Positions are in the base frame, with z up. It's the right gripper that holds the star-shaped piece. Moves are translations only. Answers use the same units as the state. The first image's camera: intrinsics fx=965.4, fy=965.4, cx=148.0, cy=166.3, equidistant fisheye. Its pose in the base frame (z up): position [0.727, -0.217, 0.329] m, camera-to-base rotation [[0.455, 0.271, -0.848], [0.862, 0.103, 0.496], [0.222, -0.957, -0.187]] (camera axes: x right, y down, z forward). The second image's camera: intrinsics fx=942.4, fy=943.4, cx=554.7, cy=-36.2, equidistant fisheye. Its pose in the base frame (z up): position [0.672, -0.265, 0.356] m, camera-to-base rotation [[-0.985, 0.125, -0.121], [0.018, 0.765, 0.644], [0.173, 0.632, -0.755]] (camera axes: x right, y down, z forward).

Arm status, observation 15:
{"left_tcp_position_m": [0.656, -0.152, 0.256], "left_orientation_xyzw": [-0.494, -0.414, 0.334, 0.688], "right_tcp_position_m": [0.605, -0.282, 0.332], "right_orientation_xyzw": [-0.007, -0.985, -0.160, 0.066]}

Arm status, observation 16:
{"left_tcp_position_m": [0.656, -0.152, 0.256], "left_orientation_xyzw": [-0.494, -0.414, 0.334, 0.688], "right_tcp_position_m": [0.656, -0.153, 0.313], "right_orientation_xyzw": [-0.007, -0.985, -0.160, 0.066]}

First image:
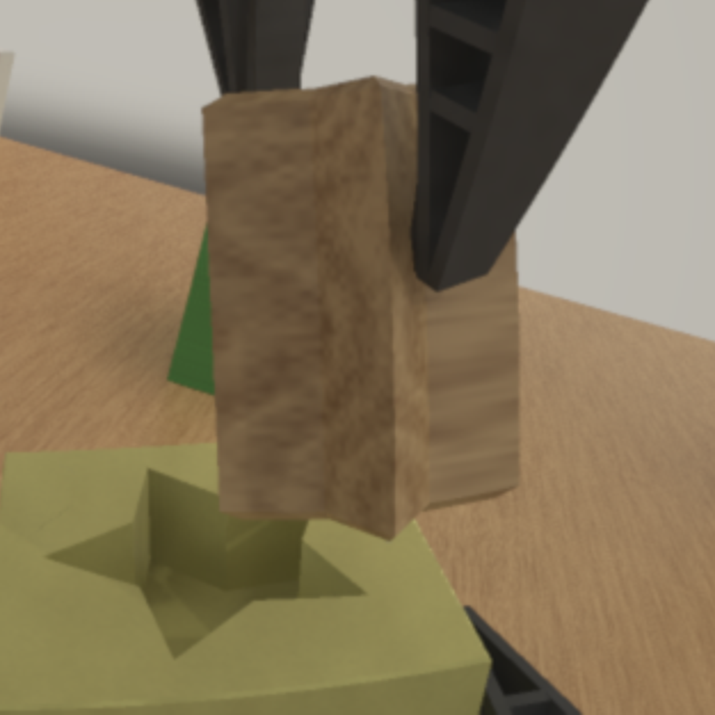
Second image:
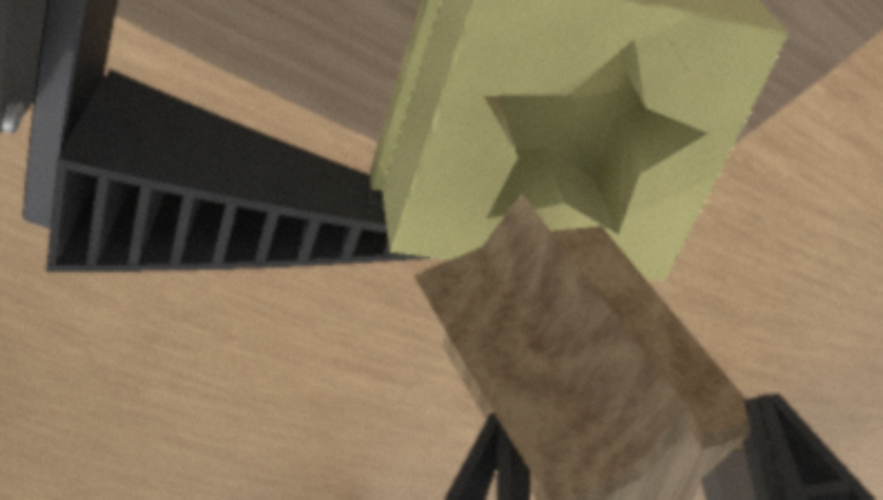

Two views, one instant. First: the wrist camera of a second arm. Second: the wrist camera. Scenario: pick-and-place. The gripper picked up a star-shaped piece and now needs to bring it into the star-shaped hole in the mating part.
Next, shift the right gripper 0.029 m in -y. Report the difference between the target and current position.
[0.000, -0.029, 0.000]

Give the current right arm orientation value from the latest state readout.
[-0.007, -0.985, -0.160, 0.066]

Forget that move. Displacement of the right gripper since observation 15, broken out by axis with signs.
[0.051, 0.129, -0.019]
